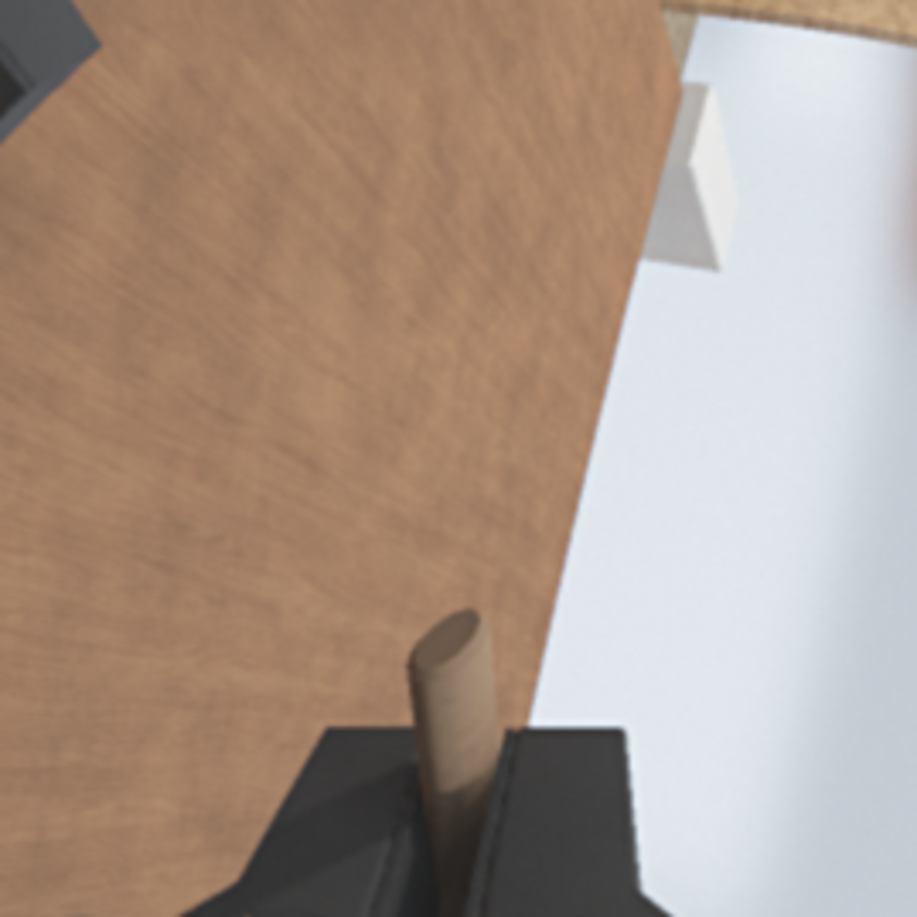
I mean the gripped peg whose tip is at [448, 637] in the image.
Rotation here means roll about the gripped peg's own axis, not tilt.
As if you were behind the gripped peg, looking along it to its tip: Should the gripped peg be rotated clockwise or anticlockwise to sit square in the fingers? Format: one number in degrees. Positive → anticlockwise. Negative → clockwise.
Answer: -13
